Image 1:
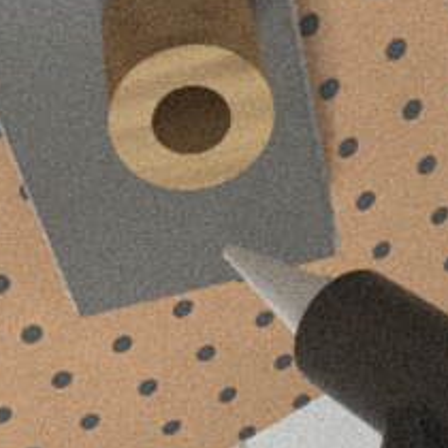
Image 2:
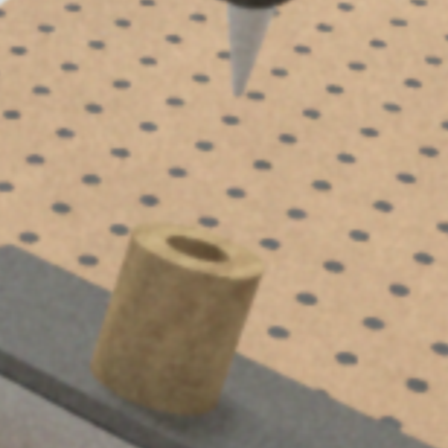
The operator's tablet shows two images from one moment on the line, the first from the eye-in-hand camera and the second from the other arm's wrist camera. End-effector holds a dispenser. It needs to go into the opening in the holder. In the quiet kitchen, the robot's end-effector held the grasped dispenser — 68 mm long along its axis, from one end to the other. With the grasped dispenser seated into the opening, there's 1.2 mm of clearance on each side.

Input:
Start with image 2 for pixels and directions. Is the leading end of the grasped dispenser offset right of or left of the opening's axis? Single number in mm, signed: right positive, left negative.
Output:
-1.9
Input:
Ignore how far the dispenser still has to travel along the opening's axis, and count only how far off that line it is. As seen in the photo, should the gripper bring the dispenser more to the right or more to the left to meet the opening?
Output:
It should bring it more to the right.
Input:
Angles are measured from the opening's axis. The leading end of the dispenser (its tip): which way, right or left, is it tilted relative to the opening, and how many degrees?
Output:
Right, 7.2°
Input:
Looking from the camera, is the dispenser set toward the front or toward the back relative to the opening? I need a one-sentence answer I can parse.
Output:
It is set toward the front.
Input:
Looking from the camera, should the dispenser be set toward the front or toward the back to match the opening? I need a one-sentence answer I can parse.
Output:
It should be set toward the back.
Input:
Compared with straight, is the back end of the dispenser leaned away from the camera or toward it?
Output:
Toward the camera
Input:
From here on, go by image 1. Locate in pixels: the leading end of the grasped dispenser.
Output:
(228, 250)
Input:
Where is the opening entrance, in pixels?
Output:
(191, 120)
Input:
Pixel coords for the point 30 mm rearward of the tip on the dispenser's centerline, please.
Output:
(376, 348)
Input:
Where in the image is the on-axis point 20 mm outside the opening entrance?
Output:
(204, 204)
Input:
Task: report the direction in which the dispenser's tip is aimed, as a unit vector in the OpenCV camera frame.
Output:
[-0.52, -0.49, 0.70]
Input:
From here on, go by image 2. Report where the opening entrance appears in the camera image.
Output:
(197, 249)
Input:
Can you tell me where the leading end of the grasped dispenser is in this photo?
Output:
(237, 93)
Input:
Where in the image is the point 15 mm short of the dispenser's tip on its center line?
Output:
(248, 25)
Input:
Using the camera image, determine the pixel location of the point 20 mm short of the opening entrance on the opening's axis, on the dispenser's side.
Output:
(232, 144)
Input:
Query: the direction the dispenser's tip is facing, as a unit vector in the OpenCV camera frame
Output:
[0.07, 0.66, 0.75]
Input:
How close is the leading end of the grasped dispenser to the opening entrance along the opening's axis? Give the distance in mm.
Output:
29.2 mm
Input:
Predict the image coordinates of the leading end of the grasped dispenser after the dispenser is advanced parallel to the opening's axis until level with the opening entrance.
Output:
(186, 248)
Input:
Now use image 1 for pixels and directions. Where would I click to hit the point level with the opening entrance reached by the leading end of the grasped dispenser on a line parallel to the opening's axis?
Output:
(207, 124)
